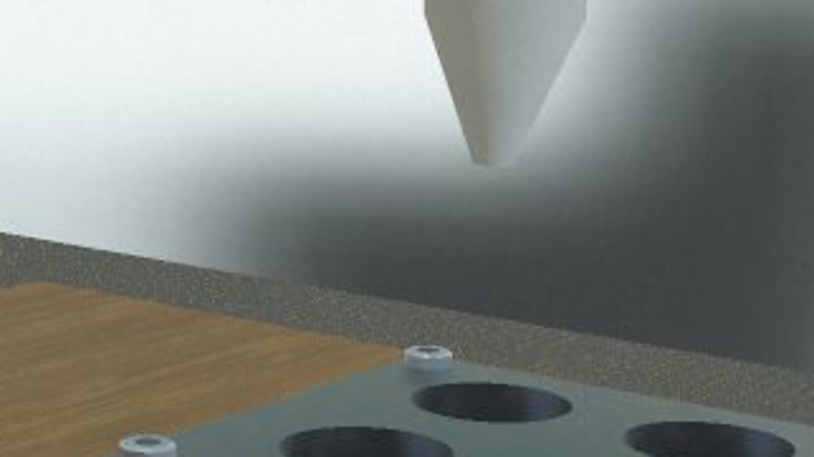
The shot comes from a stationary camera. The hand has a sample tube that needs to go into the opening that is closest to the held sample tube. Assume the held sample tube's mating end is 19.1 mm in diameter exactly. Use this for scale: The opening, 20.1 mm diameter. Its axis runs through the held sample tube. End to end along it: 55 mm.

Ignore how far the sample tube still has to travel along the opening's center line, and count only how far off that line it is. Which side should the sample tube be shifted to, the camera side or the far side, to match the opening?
The camera side, 3 mm.

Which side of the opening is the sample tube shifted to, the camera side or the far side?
The far side, 3 mm.

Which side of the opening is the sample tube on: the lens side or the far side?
the far side

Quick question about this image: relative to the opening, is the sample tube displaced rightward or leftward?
It's displaced leftward.
